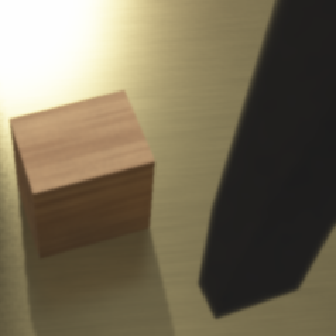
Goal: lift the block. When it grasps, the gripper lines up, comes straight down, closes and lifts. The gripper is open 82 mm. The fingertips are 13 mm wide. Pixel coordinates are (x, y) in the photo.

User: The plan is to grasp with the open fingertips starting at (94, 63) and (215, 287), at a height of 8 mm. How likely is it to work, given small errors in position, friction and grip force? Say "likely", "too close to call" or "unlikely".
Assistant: too close to call
